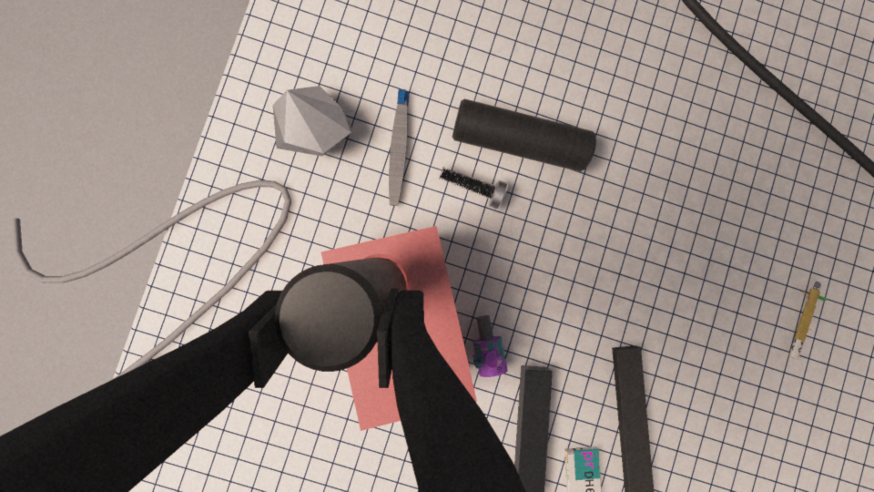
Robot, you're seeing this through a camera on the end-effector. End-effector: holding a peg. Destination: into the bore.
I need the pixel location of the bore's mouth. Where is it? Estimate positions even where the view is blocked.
(379, 285)
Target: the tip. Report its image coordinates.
(376, 287)
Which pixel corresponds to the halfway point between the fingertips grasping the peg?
(345, 311)
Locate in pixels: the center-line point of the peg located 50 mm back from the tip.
(356, 299)
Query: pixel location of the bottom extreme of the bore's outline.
(379, 312)
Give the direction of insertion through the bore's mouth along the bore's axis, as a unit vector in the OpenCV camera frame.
[-0.06, 0.04, 1.00]
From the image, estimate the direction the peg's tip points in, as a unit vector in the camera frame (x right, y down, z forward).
[0.00, 0.01, 1.00]
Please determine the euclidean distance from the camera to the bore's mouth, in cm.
23.6 cm
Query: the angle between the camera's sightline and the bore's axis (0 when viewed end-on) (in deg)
4.6°
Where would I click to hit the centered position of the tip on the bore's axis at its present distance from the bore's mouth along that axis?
(375, 287)
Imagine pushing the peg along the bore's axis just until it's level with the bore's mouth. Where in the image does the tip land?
(380, 284)
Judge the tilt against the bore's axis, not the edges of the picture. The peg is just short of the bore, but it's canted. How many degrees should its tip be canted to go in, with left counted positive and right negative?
+3.5°
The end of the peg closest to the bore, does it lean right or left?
It leans right.
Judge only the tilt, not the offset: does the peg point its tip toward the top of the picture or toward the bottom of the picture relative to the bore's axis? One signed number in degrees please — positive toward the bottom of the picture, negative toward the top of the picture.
-2.2
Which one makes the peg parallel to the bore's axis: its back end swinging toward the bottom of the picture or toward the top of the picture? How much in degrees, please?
Up, 2.2°
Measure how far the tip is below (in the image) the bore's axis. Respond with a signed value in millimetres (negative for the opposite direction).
0
